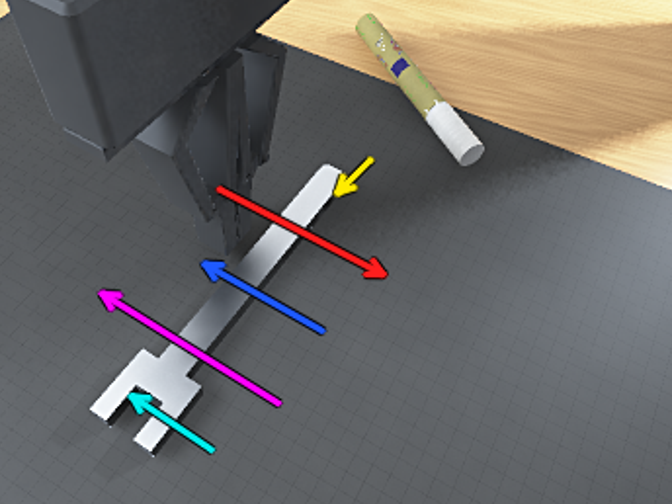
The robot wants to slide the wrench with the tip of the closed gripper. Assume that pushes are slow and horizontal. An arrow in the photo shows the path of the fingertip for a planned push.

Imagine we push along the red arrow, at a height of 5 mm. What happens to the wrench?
It slides, and turns clockwise by about 40° (seen from above).
